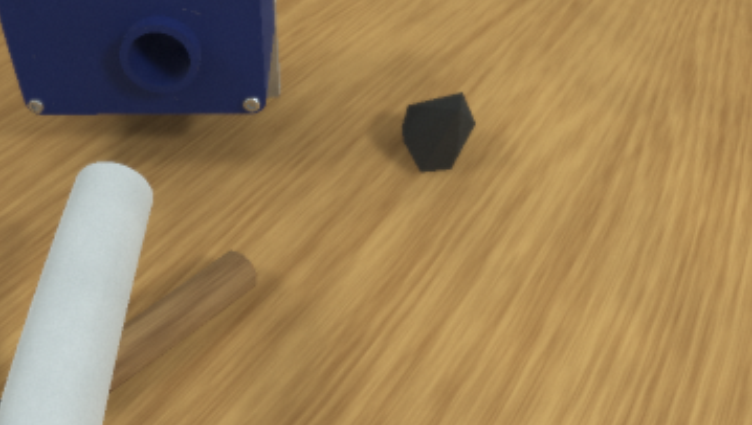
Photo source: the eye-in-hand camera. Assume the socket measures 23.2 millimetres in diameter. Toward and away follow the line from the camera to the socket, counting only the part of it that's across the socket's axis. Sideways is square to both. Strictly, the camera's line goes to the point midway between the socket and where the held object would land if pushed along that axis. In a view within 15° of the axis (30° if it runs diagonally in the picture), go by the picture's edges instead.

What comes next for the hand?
It's lined up and straight, so push it straight in.

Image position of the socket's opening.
[158, 60]

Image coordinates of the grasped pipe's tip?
[113, 191]

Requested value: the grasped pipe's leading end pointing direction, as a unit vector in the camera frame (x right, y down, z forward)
[0.00, -0.63, 0.77]

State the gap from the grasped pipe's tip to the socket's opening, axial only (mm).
67.4

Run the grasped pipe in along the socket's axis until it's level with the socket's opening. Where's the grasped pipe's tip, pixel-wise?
[158, 59]

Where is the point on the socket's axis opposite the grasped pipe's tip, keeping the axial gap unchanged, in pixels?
[114, 192]
